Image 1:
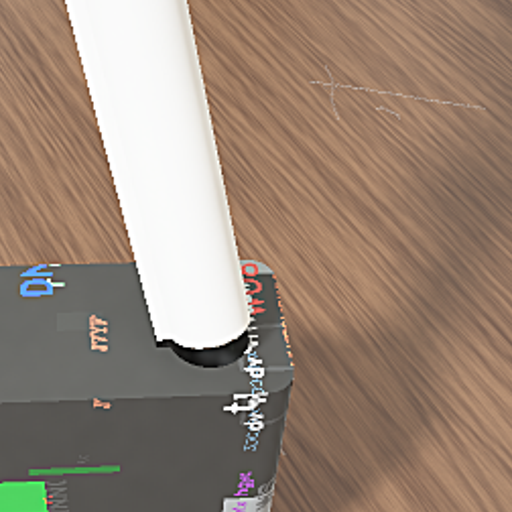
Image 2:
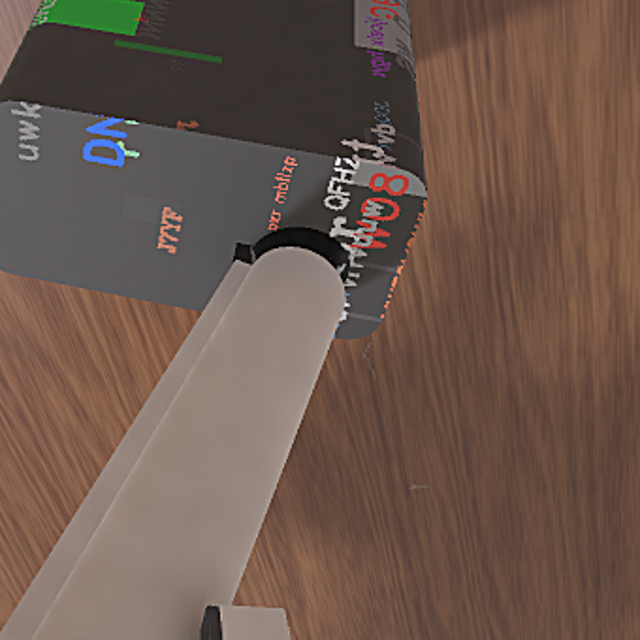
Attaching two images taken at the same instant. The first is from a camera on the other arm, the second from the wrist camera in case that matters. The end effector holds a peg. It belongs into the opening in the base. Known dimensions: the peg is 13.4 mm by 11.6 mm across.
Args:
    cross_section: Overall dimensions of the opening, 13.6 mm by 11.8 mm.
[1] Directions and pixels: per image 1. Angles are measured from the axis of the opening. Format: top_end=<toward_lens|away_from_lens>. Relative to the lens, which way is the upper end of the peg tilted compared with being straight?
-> top_end=away_from_lens
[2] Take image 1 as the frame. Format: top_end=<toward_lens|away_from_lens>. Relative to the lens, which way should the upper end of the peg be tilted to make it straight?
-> top_end=toward_lens
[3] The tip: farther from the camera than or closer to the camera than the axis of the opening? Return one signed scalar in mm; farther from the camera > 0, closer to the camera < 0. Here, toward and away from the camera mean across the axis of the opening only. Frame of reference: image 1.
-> -1.1
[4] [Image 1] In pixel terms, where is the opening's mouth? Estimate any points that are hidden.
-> (208, 337)
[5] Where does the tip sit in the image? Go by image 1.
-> (210, 326)
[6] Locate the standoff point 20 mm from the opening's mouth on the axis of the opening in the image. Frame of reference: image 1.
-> (217, 229)
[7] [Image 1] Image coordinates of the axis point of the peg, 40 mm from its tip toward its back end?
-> (145, 46)
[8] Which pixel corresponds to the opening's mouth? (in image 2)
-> (299, 264)
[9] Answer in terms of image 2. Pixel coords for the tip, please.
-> (296, 290)
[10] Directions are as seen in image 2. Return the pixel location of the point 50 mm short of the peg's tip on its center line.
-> (150, 591)
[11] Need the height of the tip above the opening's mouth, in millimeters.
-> 3.3 mm
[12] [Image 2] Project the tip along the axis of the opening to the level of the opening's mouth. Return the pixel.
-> (297, 271)
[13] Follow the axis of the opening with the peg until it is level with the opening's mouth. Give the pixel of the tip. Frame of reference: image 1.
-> (209, 343)
